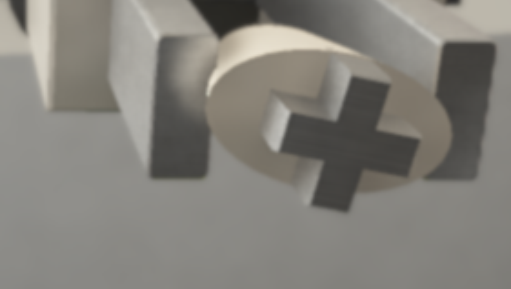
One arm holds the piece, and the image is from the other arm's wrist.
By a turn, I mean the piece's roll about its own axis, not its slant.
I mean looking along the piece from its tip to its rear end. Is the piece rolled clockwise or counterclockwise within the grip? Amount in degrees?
11.2 degrees clockwise
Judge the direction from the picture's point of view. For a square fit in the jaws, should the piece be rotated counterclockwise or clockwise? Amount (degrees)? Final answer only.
11.2 degrees counterclockwise
